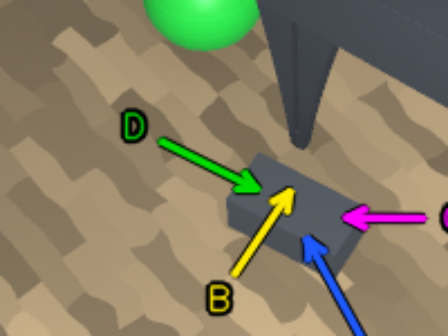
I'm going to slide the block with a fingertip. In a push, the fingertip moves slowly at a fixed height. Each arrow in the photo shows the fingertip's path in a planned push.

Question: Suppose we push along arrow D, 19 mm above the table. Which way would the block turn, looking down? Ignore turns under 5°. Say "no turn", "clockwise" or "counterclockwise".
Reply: no turn
